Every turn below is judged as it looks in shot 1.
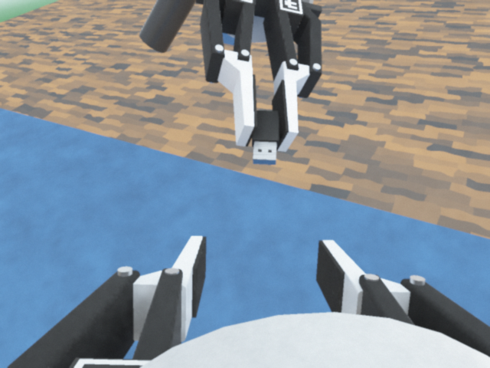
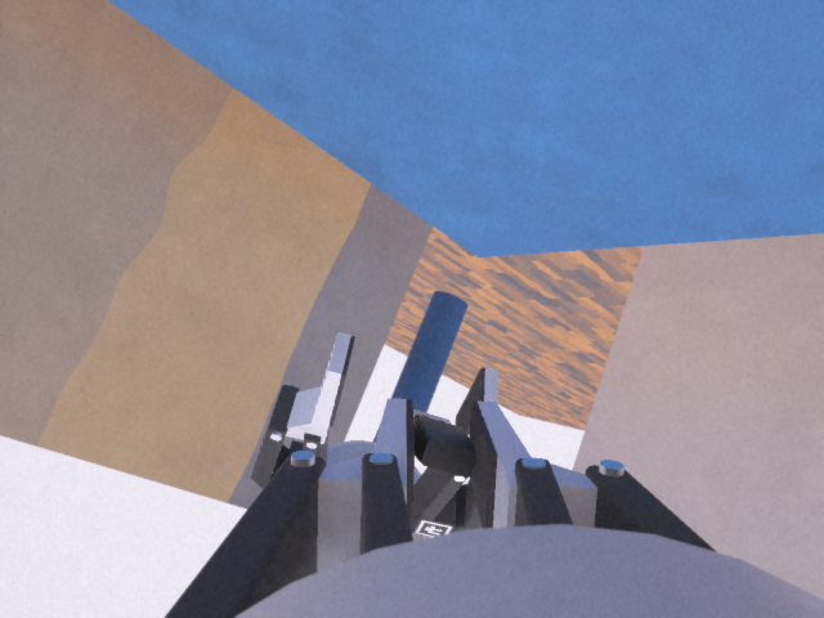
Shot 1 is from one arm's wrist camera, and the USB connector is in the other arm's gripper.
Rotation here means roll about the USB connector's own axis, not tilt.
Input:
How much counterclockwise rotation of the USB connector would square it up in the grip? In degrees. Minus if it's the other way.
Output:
-16

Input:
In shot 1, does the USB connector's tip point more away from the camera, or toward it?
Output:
toward
